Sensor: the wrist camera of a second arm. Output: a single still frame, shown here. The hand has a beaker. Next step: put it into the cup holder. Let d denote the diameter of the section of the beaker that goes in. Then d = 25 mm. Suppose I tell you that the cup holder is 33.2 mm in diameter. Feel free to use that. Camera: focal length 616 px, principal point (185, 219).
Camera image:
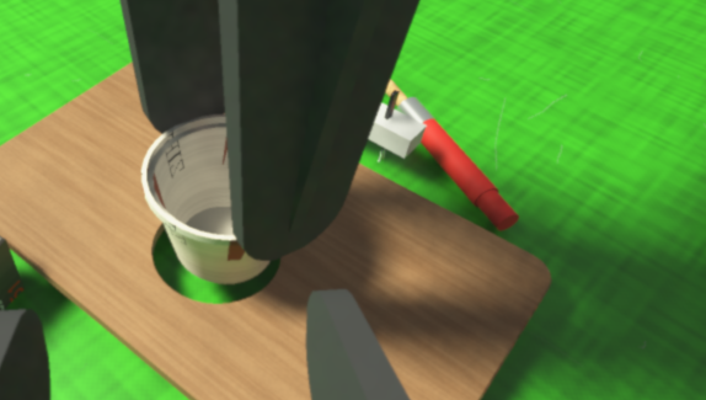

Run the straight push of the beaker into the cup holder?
Yes. It's lined up and straight, so slide it straight in.
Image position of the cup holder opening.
(216, 248)
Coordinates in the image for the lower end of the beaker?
(224, 243)
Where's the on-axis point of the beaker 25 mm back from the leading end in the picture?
(228, 174)
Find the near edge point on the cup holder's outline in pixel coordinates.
(213, 303)
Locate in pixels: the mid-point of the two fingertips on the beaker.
(233, 182)
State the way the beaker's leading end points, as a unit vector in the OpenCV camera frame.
[0.01, 0.64, 0.77]
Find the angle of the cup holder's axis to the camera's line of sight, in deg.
38°
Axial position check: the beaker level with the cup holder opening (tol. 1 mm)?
yes
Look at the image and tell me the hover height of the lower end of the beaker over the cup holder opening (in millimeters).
0.7 mm
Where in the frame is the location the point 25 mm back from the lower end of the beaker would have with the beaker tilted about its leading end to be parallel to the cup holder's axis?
(228, 173)
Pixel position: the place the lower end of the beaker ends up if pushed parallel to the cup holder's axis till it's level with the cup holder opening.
(224, 244)
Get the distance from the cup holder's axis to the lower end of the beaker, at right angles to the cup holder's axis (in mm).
2.4 mm
